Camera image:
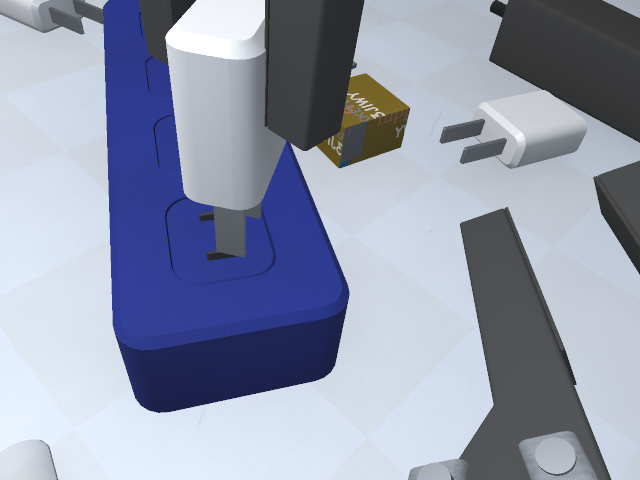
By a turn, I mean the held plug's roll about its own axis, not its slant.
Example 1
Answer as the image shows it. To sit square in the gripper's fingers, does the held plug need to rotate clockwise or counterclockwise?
Clockwise
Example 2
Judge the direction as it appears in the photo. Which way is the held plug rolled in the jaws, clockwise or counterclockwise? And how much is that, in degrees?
Counterclockwise, 31.4°
